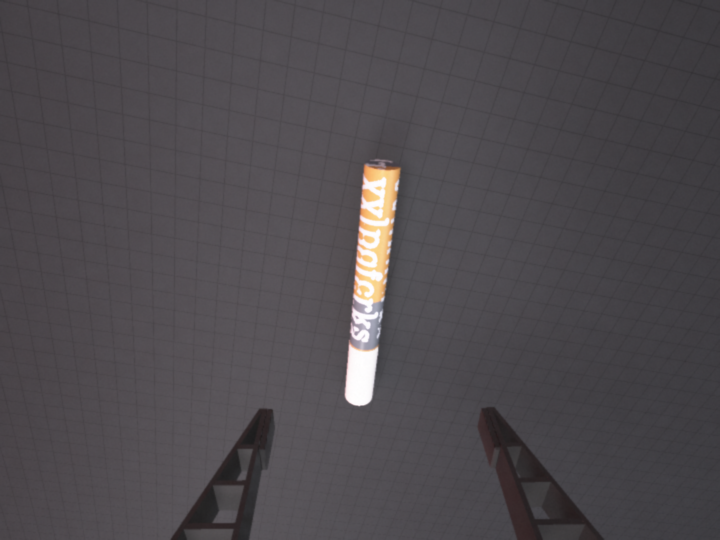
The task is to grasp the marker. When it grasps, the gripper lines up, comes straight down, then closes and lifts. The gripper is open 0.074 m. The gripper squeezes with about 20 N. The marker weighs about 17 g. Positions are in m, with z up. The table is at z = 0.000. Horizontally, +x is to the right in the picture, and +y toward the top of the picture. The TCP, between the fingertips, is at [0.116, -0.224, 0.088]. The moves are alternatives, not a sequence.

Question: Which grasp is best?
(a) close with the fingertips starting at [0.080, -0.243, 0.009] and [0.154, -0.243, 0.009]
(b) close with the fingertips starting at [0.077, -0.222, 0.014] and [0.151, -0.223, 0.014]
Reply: (a)
